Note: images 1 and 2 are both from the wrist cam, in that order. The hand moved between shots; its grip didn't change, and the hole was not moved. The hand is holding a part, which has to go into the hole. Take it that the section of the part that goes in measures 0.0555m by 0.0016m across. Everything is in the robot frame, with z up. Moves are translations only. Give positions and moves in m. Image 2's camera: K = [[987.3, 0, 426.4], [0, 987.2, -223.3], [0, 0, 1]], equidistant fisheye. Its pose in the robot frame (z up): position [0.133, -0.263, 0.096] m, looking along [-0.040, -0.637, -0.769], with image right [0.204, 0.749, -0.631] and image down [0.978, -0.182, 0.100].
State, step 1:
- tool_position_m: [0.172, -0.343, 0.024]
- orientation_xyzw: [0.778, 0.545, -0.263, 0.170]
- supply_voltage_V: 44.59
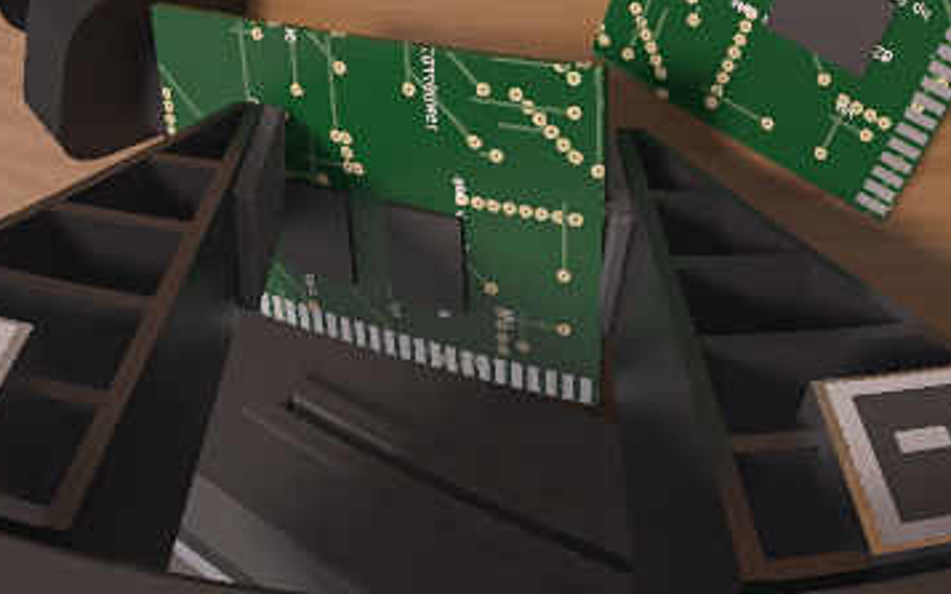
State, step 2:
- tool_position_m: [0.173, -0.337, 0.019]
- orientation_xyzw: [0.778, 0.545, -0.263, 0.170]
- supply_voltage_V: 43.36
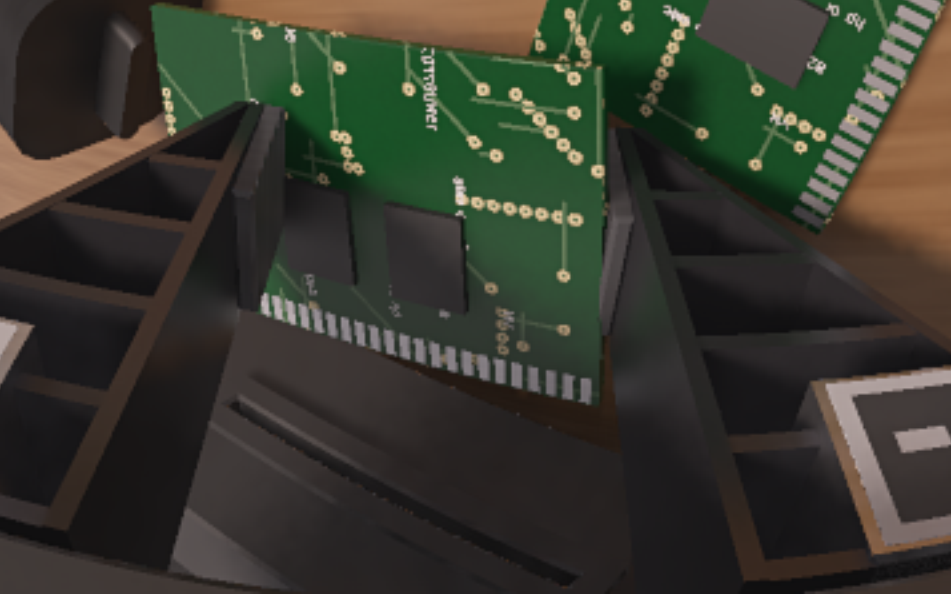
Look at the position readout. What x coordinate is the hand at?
0.173 m
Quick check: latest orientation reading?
[0.778, 0.545, -0.263, 0.170]
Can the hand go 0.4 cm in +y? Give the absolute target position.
[0.173, -0.333, 0.019]
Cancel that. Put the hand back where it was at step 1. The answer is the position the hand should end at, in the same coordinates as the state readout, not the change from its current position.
[0.172, -0.343, 0.024]
